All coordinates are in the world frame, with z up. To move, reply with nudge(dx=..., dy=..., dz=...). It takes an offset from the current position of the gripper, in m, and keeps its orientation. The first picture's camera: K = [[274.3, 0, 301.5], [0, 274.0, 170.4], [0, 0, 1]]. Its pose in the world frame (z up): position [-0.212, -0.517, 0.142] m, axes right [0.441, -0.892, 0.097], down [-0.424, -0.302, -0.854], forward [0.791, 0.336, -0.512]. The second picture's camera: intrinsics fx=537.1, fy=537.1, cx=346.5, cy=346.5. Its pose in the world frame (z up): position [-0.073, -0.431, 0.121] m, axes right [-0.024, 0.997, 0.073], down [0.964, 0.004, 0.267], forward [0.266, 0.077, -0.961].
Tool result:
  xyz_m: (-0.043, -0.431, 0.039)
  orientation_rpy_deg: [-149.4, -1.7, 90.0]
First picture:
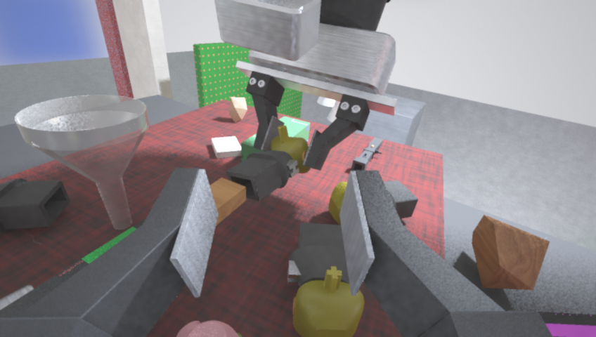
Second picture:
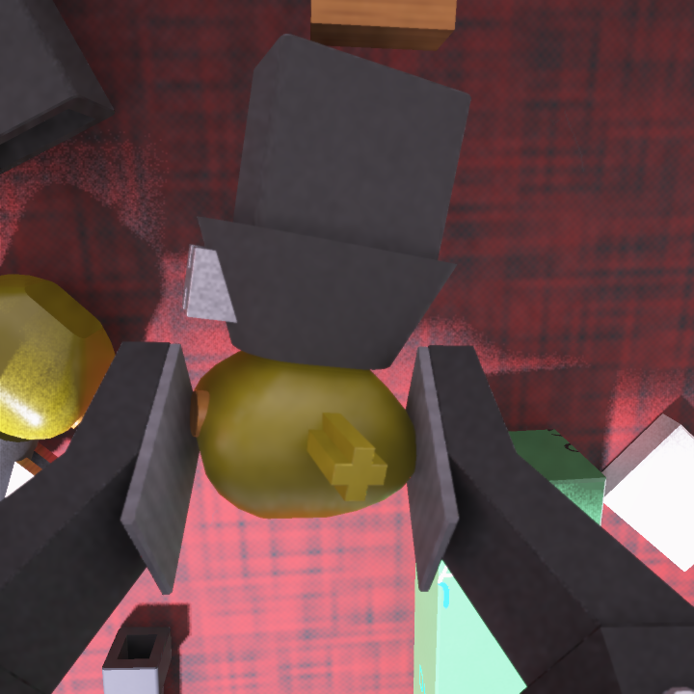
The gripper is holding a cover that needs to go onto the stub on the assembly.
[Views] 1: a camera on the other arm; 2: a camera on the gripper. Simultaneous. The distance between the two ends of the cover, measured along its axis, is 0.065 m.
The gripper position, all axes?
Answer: (-0.043, -0.431, 0.039)
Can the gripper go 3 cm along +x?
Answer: nudge(dx=0.030, dy=0.000, dz=0.000)
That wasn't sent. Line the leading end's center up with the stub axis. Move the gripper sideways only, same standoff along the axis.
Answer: nudge(dx=0.000, dy=0.003, dz=0.000)
